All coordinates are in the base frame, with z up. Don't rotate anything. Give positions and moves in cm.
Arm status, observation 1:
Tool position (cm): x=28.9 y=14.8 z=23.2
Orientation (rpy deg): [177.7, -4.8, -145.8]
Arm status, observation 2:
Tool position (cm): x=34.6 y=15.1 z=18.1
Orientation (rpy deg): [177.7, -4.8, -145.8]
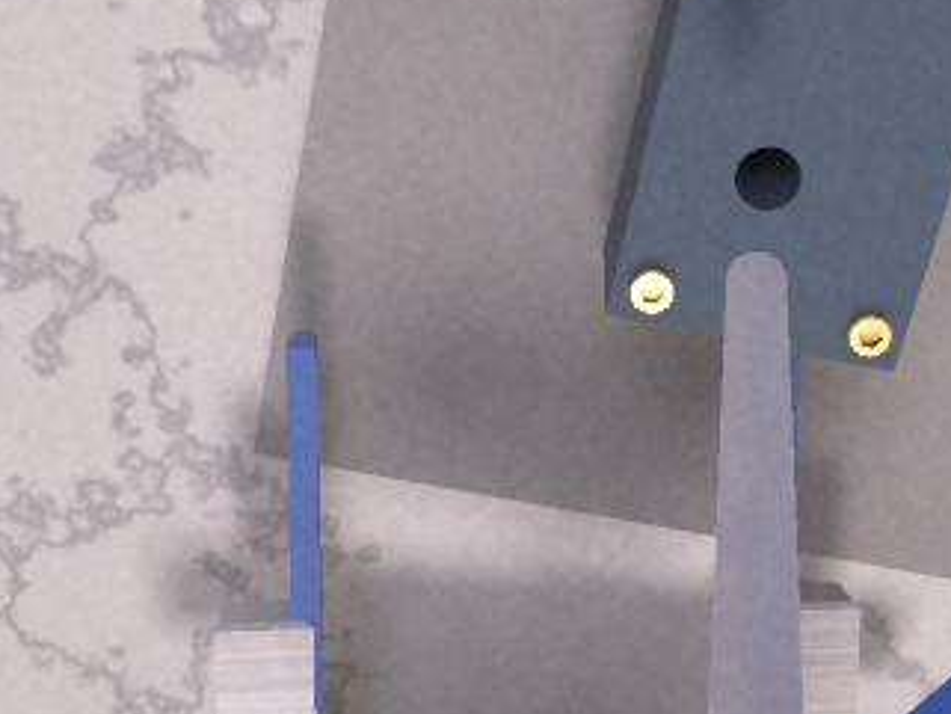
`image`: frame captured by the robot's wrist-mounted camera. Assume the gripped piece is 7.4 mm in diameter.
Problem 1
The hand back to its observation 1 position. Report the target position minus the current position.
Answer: x=-5.7 y=-0.3 z=5.1
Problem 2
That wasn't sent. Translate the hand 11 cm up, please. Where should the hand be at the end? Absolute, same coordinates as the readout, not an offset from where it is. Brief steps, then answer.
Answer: Now at x=34.6 y=15.1 z=18.1
Move by x=0.0 y=0.0 z=11.0
x: 34.6 + 0.0 = 34.6
y: 15.1 + 0.0 = 15.1
z: 18.1 + 11.0 = 29.1
Answer: x=34.6 y=15.1 z=29.1
